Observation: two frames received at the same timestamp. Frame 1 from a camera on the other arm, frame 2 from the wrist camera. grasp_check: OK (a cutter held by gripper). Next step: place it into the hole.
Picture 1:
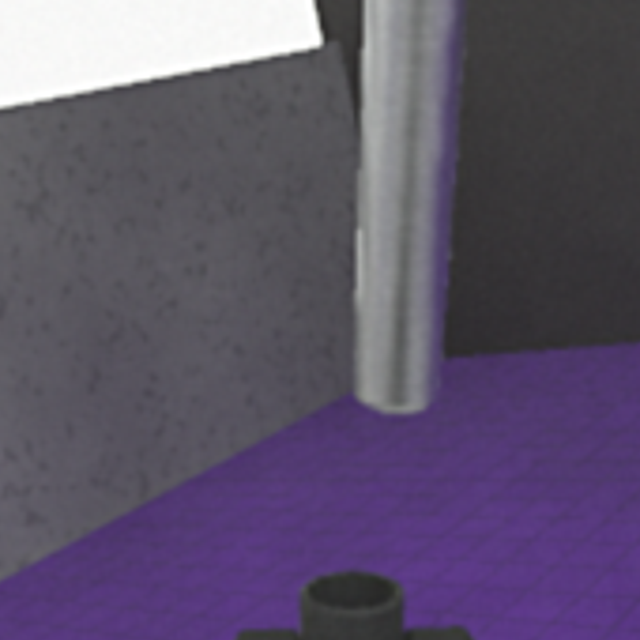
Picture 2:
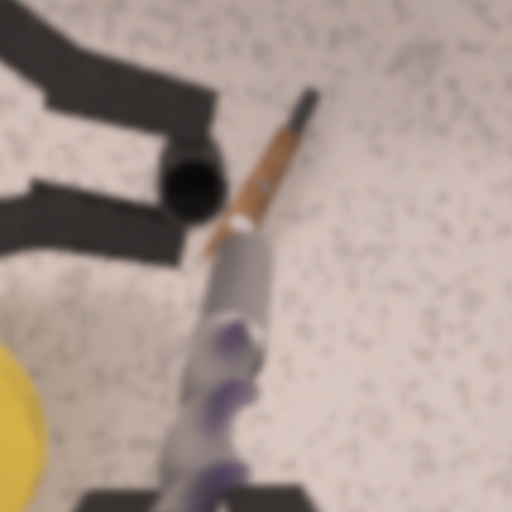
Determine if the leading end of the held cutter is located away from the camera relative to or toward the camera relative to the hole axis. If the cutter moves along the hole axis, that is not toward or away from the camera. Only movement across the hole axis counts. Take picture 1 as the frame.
away
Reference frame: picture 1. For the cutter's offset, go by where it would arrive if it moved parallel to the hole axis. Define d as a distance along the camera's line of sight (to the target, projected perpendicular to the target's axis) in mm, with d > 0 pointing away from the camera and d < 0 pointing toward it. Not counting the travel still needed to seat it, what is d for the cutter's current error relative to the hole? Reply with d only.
11.4
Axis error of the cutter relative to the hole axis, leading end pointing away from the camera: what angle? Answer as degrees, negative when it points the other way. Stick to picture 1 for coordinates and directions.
5
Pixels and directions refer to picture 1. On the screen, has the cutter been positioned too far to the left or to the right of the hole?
It has been positioned too far to the right.
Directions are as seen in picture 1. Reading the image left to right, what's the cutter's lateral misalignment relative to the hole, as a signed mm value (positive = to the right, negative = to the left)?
+6.2 mm
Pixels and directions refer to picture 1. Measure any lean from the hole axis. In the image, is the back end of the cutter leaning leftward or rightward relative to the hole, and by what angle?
Rightward, 2°
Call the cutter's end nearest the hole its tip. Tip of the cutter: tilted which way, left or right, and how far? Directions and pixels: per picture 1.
2° to the left
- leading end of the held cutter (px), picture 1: (395, 400)
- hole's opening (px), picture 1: (352, 590)
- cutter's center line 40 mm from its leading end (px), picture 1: (413, 73)
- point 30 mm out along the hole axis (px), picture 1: (349, 373)
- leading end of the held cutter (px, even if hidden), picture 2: (244, 261)
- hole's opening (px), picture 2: (192, 190)
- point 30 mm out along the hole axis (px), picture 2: (194, 219)
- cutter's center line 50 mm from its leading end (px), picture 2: (230, 338)
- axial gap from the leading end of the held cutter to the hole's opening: 23.5 mm
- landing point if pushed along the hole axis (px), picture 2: (239, 235)
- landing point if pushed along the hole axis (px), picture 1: (394, 558)
